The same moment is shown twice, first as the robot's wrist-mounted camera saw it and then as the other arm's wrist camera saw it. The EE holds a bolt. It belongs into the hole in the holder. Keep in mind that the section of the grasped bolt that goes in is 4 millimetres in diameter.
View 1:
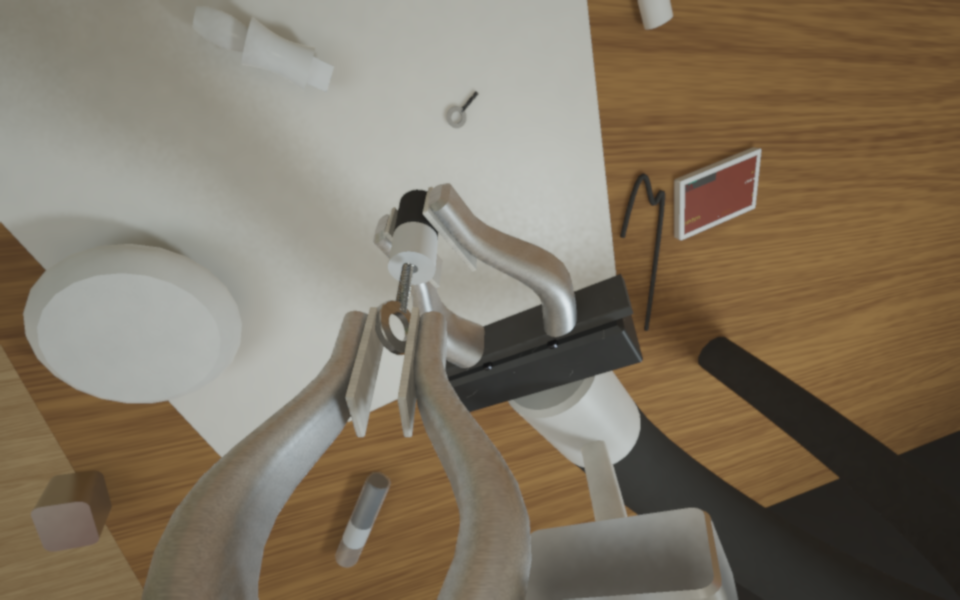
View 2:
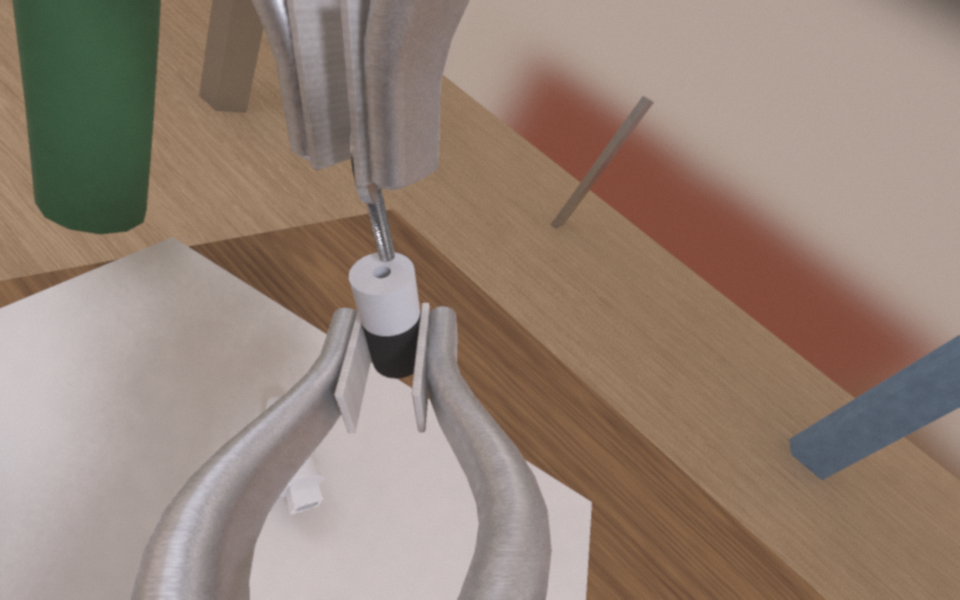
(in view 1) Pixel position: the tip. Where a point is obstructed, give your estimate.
(408, 266)
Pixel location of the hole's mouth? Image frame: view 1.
(411, 268)
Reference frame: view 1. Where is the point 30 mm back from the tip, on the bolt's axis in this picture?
(394, 341)
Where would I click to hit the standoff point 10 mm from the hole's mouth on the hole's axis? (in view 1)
(408, 291)
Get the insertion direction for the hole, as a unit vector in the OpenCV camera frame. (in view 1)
[0.00, -0.77, 0.64]
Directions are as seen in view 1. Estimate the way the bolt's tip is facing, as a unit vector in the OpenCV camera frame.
[0.03, -0.77, 0.64]
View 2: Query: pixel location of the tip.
(387, 257)
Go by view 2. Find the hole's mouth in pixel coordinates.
(381, 272)
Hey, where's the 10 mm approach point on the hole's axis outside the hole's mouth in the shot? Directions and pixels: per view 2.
(375, 239)
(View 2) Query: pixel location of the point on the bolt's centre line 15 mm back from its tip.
(375, 204)
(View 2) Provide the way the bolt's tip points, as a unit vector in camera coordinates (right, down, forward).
[0.02, 0.71, 0.71]
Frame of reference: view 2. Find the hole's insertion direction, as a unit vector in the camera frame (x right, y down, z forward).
[0.00, 0.70, 0.72]
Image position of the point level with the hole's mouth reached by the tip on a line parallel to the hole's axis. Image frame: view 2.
(388, 263)
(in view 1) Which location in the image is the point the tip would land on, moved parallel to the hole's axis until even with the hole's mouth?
(408, 261)
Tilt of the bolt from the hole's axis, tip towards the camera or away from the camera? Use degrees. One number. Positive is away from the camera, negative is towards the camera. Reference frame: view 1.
-0.5
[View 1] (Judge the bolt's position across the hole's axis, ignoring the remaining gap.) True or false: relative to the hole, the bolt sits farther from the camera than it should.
False
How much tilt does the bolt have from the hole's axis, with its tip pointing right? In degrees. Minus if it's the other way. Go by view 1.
+1.6
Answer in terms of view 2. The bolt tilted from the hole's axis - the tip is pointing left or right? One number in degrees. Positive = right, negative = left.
+1.2
